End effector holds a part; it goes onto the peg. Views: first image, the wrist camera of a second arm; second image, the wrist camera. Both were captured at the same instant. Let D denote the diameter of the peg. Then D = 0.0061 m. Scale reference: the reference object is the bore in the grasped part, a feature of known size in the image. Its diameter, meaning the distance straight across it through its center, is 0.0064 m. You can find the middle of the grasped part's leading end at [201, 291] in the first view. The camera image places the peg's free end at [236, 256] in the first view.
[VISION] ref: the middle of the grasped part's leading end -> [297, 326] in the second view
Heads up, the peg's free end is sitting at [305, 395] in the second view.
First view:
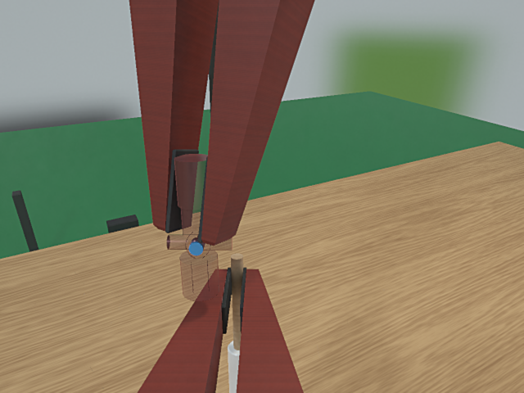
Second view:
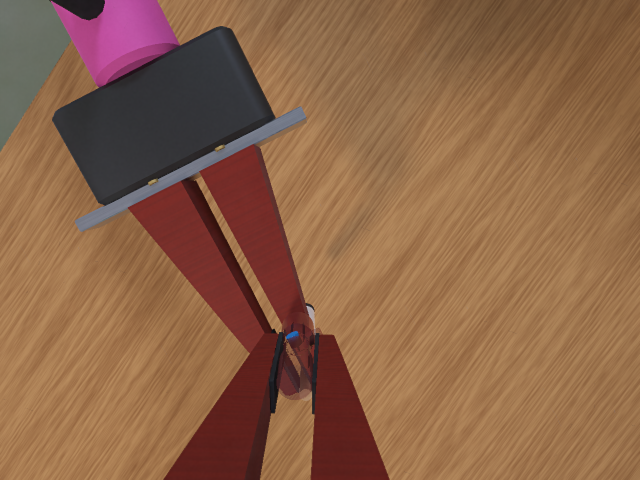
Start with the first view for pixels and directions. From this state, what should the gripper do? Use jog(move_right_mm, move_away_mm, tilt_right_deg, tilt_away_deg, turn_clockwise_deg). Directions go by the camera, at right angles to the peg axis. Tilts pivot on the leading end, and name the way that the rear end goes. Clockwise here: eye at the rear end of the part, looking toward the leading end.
jog(16.2, 30.8, 0, 0, 0)
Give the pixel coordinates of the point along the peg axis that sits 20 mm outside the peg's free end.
[235, 218]
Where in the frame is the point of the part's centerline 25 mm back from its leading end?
[197, 234]
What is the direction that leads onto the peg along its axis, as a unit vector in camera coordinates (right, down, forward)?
[0.00, 0.94, 0.33]
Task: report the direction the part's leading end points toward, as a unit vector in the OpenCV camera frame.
[0.00, 0.94, 0.33]
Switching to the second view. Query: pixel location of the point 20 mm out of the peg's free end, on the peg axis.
[305, 417]
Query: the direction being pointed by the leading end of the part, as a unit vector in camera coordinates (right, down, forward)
[-0.03, -0.16, 0.99]
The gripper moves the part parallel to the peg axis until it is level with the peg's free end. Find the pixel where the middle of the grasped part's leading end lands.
[298, 325]
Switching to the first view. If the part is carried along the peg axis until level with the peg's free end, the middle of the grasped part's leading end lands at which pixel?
[201, 295]
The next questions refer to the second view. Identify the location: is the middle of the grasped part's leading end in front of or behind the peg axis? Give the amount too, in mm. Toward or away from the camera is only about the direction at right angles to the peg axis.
35 mm in front
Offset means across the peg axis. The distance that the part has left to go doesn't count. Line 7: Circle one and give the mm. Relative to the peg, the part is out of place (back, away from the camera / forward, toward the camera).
Forward, toward the camera, 35 mm
